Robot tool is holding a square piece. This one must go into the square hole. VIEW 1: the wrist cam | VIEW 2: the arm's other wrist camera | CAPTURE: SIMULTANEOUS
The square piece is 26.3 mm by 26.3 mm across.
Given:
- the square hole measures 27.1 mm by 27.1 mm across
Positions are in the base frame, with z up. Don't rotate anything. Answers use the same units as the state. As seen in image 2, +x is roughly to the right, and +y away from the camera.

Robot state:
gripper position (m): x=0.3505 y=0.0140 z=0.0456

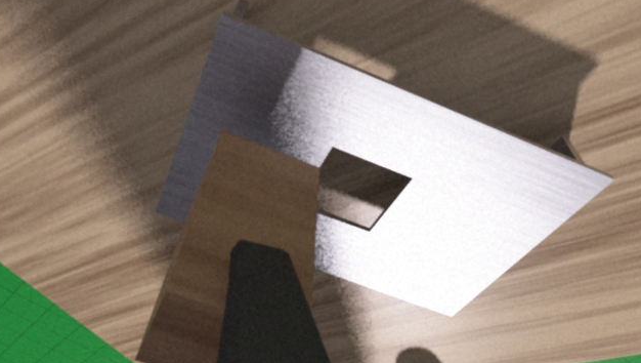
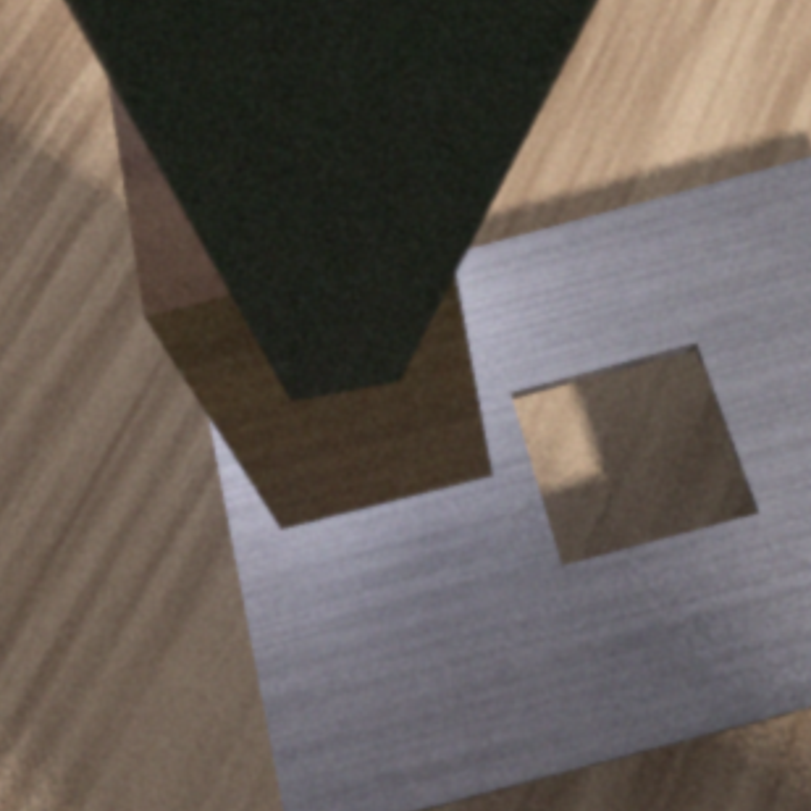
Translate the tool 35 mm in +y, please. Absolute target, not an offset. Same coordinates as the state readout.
x=0.3505 y=0.0490 z=0.0456
